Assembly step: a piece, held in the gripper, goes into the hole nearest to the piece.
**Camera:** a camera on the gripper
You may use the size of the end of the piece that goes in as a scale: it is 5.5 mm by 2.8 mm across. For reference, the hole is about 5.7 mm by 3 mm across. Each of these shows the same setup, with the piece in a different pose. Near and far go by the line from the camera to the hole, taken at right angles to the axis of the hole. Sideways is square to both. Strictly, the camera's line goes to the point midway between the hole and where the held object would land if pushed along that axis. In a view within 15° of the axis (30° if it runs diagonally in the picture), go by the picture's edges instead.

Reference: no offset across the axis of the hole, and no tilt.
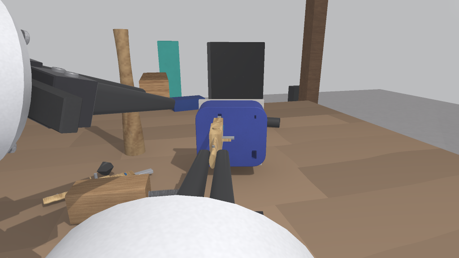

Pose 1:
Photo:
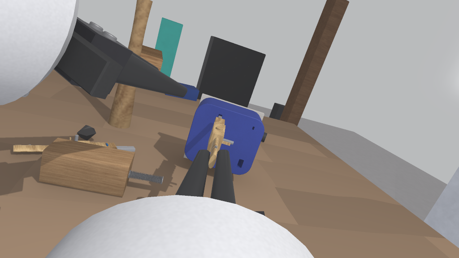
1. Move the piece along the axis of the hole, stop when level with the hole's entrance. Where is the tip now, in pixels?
(219, 117)

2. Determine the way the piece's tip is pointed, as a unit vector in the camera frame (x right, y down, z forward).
[0.00, -0.31, 0.95]

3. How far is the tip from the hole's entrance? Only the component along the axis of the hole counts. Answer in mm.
Hard to tell when looking along the axis: about 0 to 13 mm. A look from the side would help.

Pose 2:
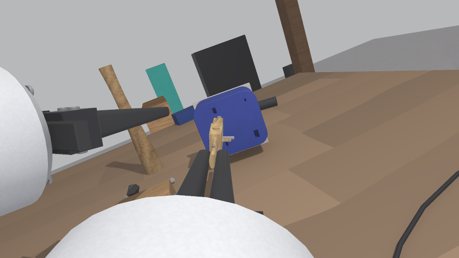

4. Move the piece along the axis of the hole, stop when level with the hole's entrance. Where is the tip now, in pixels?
(219, 111)

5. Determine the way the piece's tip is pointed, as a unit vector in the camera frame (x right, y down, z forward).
[0.00, -0.31, 0.95]

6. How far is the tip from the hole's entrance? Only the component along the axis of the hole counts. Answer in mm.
Hard to tell when looking along the axis: about 10 to 35 mm. A look from the side would help.

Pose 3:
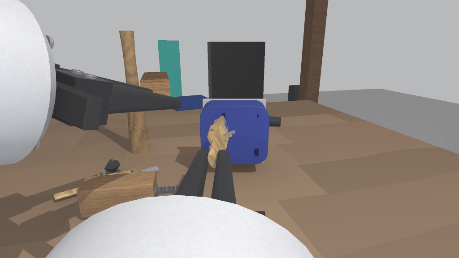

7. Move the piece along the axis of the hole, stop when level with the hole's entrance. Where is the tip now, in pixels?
(223, 114)

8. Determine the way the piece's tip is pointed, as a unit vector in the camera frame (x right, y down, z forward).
[0.04, -0.31, 0.95]

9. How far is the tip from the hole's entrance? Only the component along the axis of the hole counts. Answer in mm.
Hard to tell when looking along the axis: about 0 to 22 mm. A look from the side would help.

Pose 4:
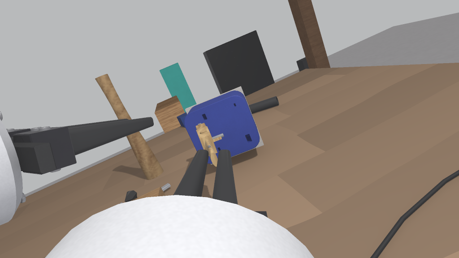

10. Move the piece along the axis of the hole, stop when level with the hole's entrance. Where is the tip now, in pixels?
(203, 118)

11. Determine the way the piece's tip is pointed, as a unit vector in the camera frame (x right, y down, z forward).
[-0.20, -0.22, 0.95]

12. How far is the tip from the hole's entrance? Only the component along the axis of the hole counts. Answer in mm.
Hard to tell from this far: about 10 to 35 mm. A closer look would settle it.

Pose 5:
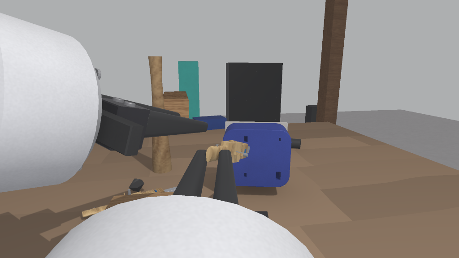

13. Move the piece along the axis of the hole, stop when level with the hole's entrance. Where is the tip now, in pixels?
(247, 142)

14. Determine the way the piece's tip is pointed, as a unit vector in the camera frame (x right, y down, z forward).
[0.30, 0.03, 0.95]

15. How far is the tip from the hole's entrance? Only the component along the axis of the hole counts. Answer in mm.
Hard to tell from this far: about 3 to 27 mm. A closer look would settle it.

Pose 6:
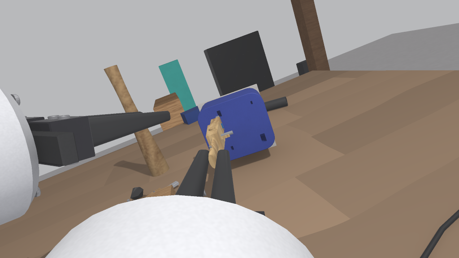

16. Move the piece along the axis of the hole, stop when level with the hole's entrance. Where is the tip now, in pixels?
(219, 113)

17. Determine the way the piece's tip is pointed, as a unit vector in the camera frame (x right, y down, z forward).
[-0.01, -0.31, 0.95]

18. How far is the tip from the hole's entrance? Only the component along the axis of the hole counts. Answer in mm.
Hard to tell when looking along the axis: about 1 to 25 mm. A look from the side would help.
